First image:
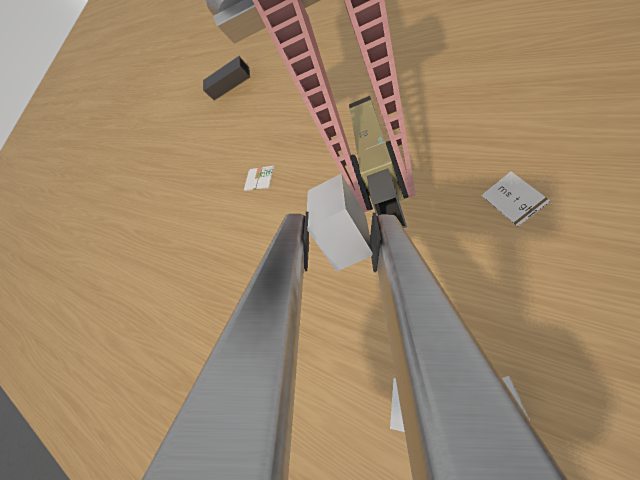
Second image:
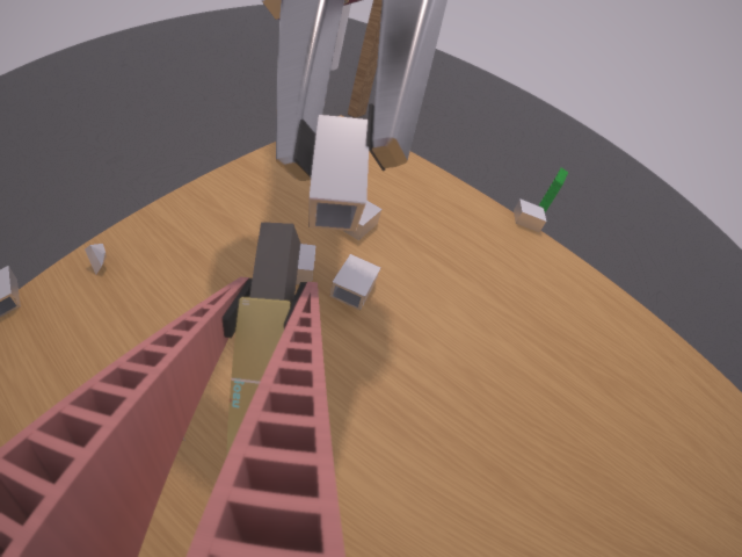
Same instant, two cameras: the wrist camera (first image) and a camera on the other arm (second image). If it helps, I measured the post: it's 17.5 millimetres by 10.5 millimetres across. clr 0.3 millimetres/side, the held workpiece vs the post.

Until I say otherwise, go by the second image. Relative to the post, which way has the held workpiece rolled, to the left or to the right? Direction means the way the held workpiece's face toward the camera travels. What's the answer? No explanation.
Right
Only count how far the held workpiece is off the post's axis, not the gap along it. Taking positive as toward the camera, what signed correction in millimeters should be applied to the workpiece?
-17.3 mm
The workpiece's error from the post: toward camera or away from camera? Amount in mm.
Toward camera, 17.3 mm.
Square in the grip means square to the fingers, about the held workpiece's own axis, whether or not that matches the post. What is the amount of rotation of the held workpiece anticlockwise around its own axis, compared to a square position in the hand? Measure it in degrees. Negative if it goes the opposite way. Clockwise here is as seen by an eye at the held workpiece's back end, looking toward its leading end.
30.0
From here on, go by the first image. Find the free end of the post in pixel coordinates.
(390, 215)
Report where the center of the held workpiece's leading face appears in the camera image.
(337, 203)
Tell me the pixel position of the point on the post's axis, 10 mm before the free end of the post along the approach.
(393, 228)
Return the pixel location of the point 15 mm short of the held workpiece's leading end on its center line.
(339, 222)
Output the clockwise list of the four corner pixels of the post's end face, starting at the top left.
(371, 203), (396, 194), (407, 227), (384, 234)
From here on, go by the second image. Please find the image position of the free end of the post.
(282, 233)
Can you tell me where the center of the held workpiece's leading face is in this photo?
(334, 216)
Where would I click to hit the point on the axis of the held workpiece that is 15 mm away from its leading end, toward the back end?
(338, 172)
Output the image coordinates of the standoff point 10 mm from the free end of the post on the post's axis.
(286, 206)
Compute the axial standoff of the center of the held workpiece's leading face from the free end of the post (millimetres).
0.6
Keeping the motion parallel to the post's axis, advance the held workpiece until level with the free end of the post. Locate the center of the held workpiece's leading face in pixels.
(334, 218)
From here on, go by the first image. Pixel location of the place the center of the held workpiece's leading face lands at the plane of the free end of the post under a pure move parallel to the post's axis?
(337, 202)
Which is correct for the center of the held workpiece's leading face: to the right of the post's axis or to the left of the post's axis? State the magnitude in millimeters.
20.9 mm left
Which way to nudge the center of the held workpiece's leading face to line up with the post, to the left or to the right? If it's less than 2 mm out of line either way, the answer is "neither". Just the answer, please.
Right
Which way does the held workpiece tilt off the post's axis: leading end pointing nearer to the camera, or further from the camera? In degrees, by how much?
1.7 deg further
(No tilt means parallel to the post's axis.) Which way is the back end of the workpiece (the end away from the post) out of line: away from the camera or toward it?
Toward it
